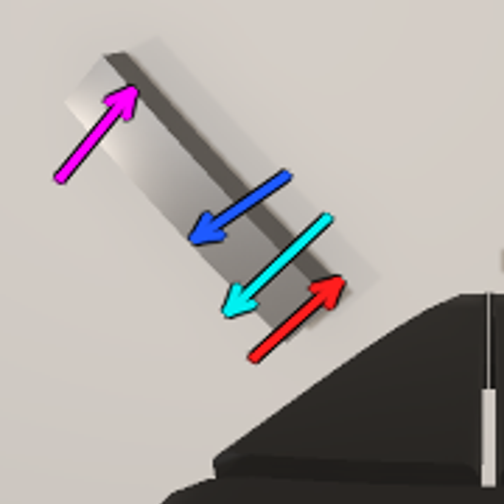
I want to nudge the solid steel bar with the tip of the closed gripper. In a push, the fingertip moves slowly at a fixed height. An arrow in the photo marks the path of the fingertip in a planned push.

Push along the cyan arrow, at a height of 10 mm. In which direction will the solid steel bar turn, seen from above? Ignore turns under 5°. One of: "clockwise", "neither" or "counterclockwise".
clockwise
